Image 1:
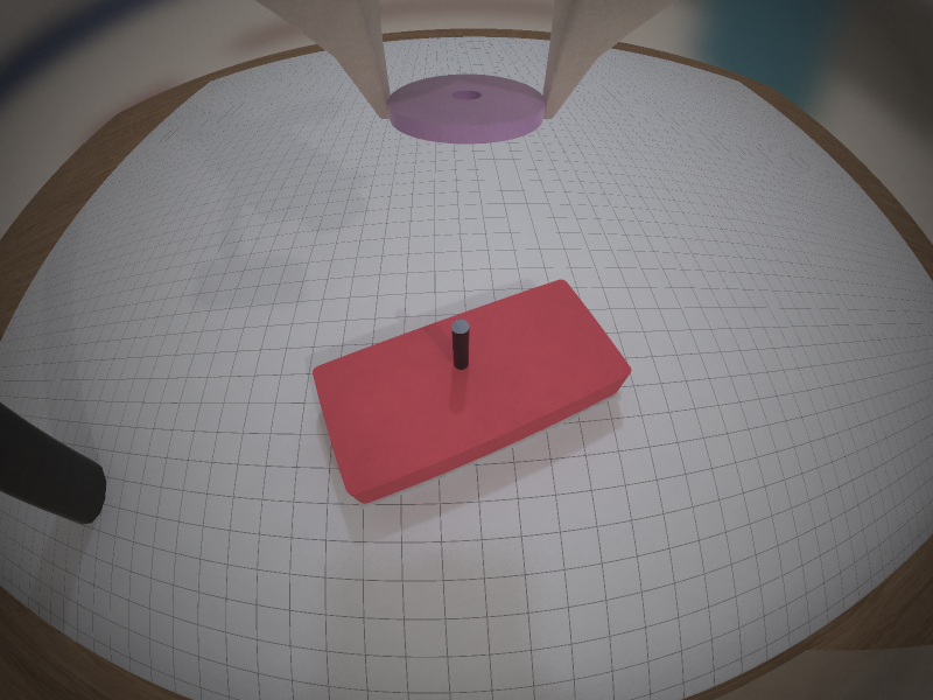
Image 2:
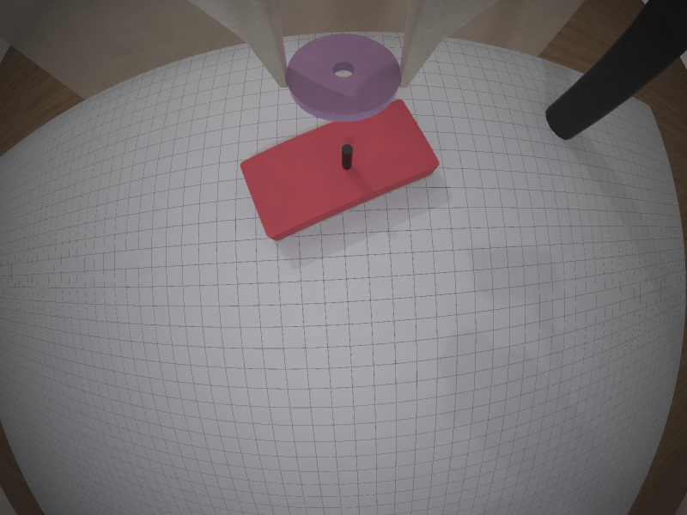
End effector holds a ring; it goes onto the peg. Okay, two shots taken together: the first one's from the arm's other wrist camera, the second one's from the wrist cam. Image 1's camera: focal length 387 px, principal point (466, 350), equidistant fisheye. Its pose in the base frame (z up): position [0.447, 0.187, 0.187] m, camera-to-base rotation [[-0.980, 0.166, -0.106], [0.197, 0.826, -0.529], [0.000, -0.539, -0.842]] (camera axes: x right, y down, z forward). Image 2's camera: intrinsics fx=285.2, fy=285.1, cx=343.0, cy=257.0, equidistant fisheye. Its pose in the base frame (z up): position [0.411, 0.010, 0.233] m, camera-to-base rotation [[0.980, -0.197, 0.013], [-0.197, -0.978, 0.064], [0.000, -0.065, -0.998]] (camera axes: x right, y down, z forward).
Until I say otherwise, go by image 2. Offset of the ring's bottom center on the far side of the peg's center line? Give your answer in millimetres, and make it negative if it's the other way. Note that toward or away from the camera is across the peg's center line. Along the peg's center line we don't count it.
-10.1
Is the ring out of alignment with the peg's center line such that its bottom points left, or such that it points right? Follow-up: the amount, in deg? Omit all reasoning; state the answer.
0 degrees
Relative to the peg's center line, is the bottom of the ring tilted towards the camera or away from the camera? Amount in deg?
0 degrees
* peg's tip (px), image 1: (460, 326)
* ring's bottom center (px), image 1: (466, 111)
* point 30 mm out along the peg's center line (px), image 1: (459, 277)
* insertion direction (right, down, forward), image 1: [0.00, 0.54, 0.84]
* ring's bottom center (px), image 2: (343, 77)
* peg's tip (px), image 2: (347, 149)
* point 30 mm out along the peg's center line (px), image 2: (347, 127)
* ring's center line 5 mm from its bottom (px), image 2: (343, 69)
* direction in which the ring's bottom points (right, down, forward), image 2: [0.00, 0.06, 1.00]
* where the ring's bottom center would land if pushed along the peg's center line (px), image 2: (343, 162)
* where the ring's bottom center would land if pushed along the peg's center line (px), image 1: (466, 307)
